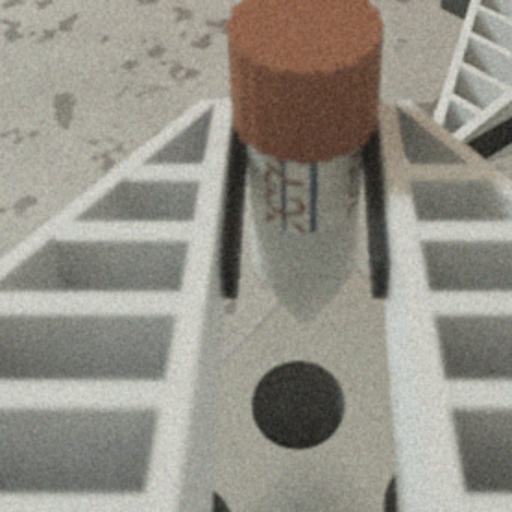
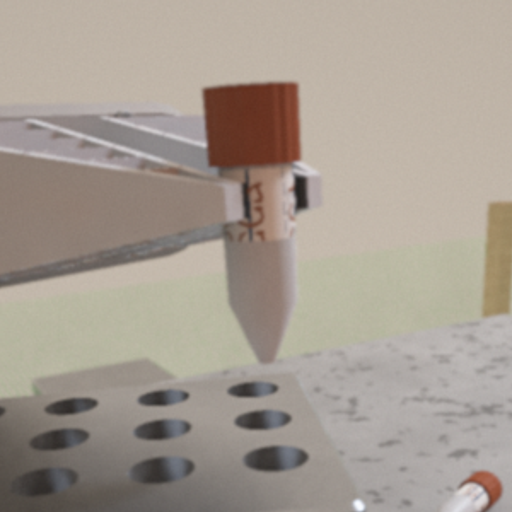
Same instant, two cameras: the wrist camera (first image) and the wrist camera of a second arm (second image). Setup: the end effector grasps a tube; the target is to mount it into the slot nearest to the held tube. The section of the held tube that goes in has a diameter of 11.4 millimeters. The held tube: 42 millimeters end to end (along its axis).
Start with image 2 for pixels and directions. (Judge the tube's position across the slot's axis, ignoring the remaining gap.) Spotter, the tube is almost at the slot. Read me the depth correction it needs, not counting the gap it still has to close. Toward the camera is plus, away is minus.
-0.6 mm
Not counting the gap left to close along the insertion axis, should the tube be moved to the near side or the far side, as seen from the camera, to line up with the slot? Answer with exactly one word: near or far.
far
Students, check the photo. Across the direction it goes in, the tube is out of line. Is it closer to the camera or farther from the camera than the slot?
Closer
